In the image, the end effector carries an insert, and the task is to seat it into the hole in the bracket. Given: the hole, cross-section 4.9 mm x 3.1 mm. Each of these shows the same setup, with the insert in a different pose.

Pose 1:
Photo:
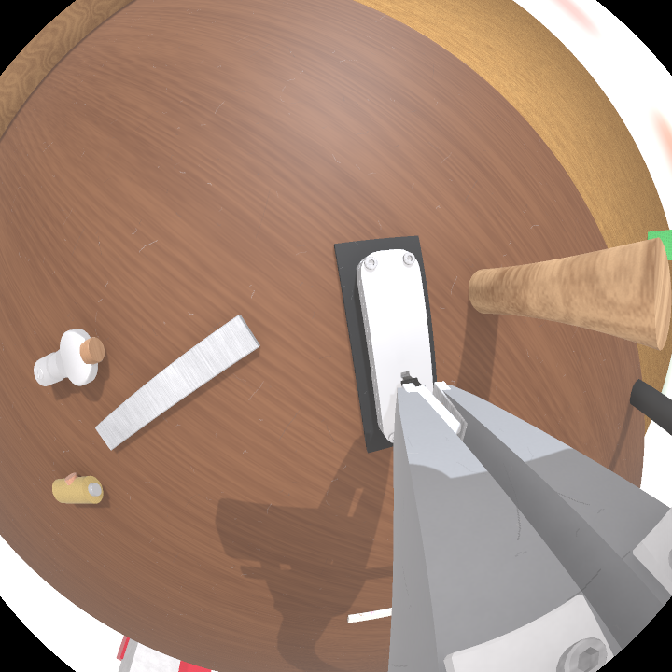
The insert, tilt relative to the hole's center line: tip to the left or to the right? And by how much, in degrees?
right, 8.1 degrees
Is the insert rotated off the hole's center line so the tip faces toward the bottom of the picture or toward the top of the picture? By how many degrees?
up, 1.6 degrees
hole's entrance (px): [405, 374]
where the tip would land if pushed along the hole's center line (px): [402, 375]

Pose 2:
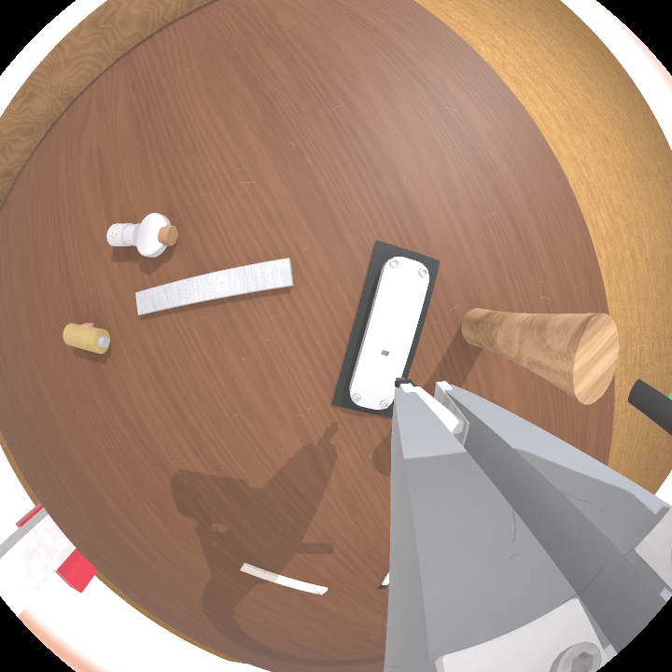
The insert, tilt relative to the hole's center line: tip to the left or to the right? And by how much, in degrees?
left, 5.1 degrees
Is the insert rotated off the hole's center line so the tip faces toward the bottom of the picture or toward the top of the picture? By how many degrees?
down, 0.8 degrees
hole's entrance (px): [385, 352]
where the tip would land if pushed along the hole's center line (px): [383, 358]

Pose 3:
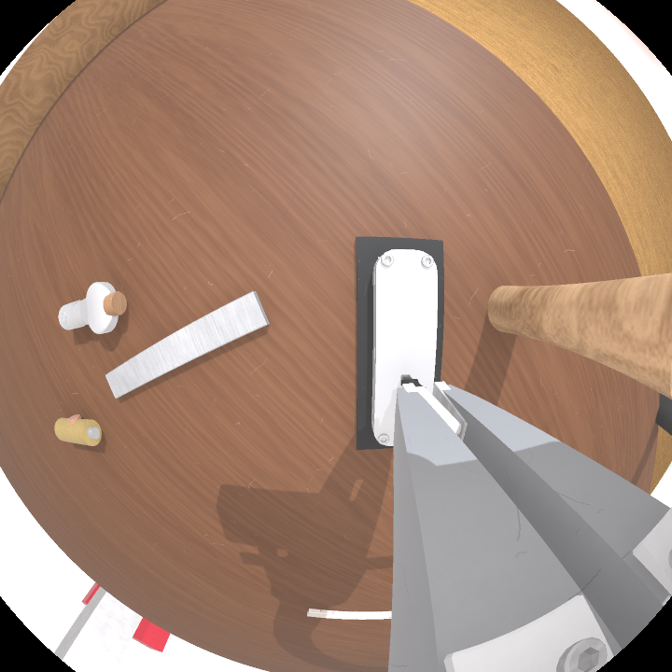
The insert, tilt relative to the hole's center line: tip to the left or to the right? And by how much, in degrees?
left, 0.1 degrees
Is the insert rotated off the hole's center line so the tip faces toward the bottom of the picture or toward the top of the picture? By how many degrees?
0.0 degrees
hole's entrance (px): [405, 377]
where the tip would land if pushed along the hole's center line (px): [405, 377]

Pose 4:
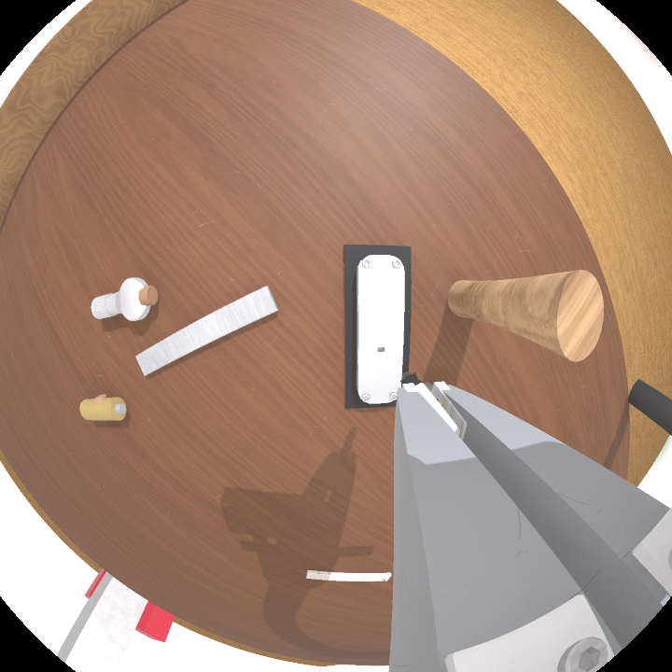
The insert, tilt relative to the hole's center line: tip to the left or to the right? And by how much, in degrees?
right, 1.3 degrees
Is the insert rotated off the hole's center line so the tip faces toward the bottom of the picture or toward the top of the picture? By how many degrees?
up, 2.8 degrees
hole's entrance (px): [381, 349]
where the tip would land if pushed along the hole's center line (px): [384, 349]

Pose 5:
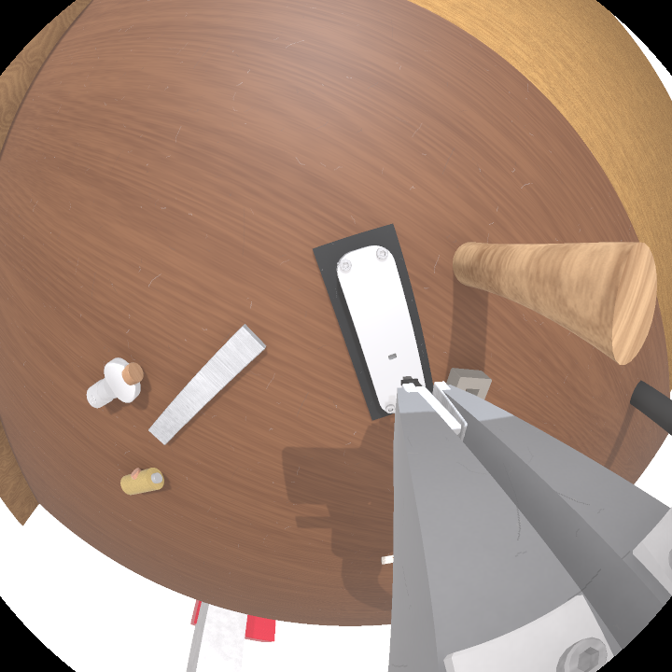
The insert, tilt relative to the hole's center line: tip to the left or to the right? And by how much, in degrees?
right, 2.6 degrees
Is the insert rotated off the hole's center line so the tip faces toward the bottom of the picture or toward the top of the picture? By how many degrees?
down, 9.8 degrees
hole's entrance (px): [392, 356]
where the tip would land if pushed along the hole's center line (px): [394, 358]

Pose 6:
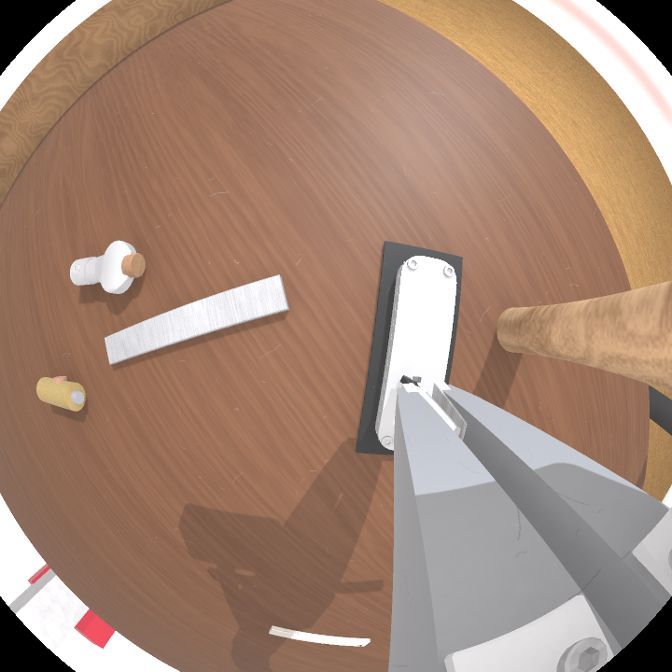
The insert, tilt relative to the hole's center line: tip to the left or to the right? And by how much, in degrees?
right, 0.2 degrees
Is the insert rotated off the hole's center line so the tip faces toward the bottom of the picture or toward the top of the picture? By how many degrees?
up, 6.9 degrees
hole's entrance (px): [416, 379]
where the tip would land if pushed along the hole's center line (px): [404, 377]

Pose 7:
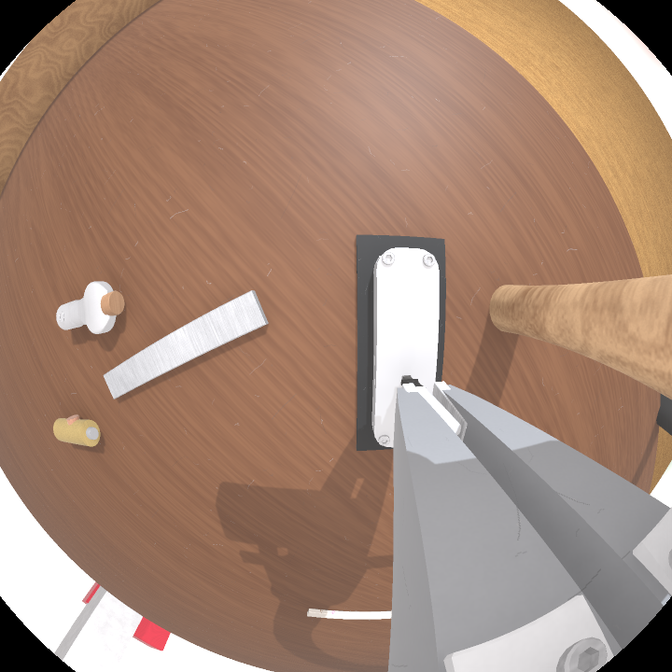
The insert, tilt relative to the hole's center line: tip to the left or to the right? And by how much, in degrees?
0.0 degrees
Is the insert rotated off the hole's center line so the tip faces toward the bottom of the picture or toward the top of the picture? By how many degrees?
0.0 degrees
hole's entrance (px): [406, 378]
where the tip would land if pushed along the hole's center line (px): [406, 378]

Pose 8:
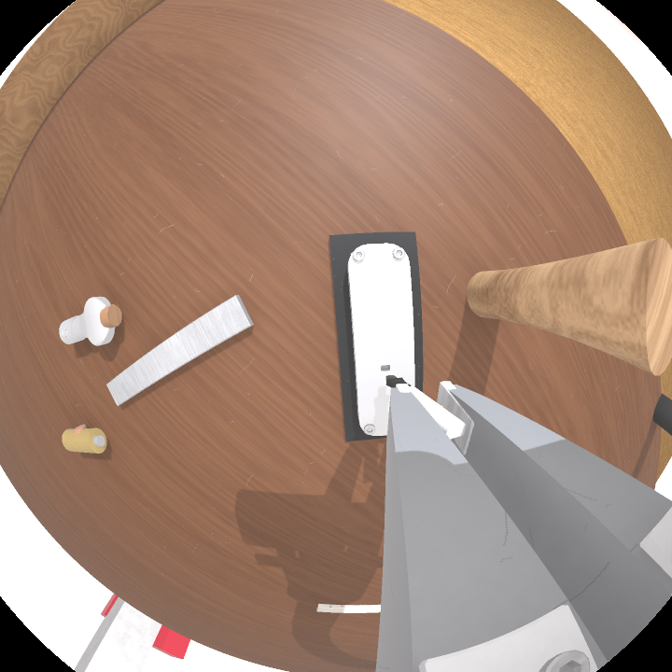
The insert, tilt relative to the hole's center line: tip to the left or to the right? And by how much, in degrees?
left, 13.1 degrees
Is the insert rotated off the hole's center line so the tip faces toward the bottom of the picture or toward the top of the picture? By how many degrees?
up, 2.3 degrees
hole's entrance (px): [385, 368]
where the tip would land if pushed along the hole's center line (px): [386, 372]
